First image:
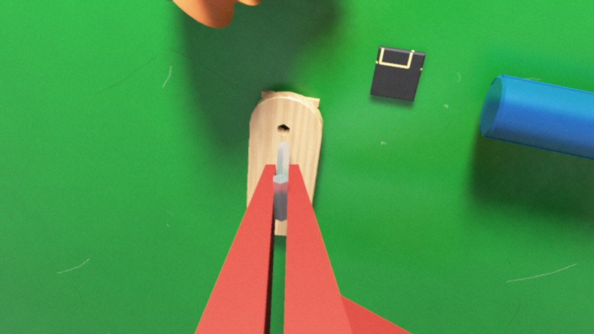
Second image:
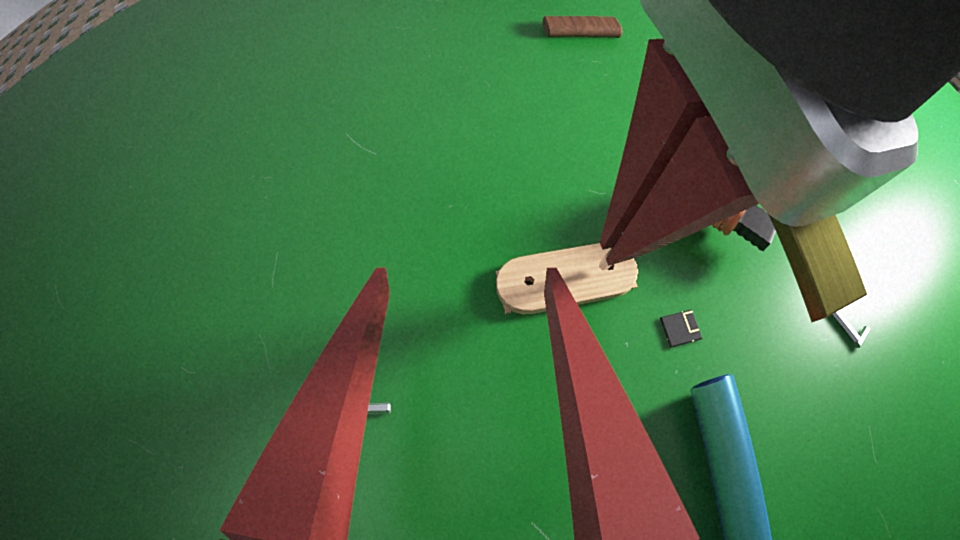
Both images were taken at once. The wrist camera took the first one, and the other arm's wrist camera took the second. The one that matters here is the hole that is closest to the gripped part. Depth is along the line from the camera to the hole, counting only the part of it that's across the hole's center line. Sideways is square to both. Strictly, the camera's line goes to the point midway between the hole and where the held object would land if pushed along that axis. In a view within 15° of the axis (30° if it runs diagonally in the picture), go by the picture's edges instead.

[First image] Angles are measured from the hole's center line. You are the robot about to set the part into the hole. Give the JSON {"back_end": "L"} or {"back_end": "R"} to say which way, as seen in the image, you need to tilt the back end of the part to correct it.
{"back_end": "L"}
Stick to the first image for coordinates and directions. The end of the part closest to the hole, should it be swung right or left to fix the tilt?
It should be swung right.
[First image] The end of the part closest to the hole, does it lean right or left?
It leans left.
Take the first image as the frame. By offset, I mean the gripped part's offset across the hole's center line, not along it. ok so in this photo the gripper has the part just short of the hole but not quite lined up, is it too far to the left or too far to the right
too far to the right
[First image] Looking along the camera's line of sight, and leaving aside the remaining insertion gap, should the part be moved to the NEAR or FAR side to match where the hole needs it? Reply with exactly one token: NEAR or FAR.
NEAR
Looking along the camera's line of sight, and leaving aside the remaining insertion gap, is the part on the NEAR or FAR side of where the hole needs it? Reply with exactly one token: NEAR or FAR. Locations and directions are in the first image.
FAR
